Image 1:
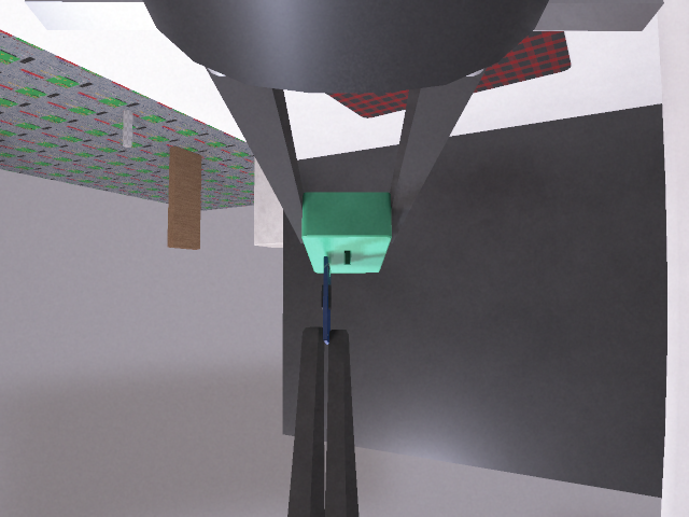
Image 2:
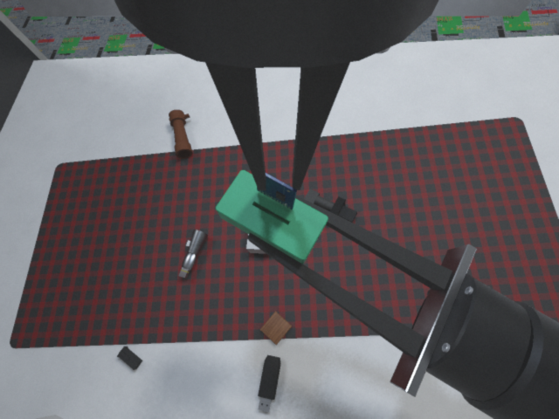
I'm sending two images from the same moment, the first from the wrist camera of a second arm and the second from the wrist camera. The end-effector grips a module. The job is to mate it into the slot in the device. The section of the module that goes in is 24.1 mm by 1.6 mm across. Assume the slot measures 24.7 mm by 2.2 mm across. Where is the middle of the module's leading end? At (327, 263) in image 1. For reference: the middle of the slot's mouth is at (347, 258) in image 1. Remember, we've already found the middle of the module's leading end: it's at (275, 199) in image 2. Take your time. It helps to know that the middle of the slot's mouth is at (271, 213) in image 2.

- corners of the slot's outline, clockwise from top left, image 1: (344, 250), (350, 250), (350, 264), (345, 264)
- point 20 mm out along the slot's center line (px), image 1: (347, 307)
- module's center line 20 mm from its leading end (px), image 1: (327, 313)
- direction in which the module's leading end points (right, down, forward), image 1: [0.00, -0.96, 0.27]
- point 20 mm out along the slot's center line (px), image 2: (270, 202)
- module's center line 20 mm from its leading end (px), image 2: (275, 187)
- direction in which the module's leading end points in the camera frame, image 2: [-0.04, 0.30, 0.95]
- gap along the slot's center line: 1.9 mm
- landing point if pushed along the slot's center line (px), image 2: (275, 200)
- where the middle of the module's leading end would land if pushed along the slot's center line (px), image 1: (327, 259)

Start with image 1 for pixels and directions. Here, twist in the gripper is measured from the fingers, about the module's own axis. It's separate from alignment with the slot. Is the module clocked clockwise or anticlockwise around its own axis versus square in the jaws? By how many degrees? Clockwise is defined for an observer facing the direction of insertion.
30.5° clockwise

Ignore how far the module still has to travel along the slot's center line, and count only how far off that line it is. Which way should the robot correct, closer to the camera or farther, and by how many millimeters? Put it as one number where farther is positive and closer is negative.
-2.2 mm

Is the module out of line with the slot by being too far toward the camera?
No

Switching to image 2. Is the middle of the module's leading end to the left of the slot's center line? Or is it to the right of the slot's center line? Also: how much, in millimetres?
3.0 mm right

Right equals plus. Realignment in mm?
-3.0 mm
